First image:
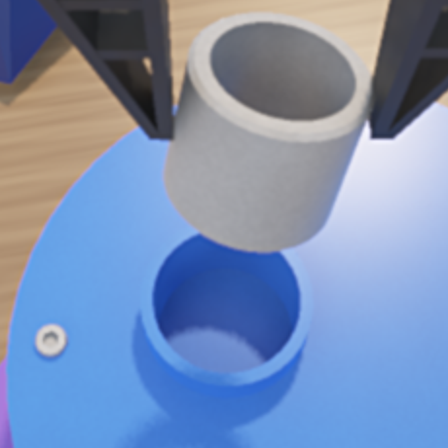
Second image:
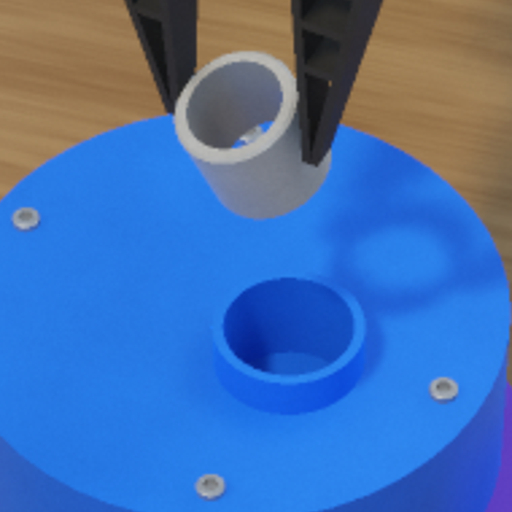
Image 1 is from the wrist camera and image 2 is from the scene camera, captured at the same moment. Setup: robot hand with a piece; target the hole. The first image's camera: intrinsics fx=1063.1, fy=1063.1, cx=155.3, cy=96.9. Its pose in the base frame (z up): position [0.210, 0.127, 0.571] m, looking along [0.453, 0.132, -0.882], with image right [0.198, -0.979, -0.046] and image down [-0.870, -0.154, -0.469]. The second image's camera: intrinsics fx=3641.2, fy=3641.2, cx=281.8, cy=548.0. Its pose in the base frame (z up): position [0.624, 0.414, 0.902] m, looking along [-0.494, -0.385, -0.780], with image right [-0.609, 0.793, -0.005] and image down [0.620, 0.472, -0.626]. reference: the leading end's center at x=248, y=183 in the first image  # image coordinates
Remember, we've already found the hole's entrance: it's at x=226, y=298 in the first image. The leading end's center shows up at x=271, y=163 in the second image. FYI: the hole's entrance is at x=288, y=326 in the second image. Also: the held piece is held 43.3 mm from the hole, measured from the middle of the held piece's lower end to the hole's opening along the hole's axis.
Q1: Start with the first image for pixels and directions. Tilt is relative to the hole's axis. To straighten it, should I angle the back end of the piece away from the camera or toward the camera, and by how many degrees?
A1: Toward the camera, 20 degrees
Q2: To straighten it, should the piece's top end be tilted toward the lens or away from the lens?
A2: Toward the lens, 20 degrees.
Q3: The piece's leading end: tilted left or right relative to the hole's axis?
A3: left
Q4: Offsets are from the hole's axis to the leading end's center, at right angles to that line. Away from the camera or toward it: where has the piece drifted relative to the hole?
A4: Away from it
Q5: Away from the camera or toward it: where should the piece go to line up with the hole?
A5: Toward it
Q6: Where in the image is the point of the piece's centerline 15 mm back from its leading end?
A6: x=273, y=99
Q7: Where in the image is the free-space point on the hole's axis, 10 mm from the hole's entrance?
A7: x=227, y=279
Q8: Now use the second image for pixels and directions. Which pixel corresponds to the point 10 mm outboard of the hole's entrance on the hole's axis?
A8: x=288, y=289
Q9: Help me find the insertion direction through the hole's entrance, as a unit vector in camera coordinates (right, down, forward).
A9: [0.01, 0.63, 0.78]
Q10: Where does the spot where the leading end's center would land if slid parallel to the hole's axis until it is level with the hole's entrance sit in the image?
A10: x=273, y=328
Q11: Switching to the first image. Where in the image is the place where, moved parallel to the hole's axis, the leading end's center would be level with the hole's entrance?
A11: x=240, y=287
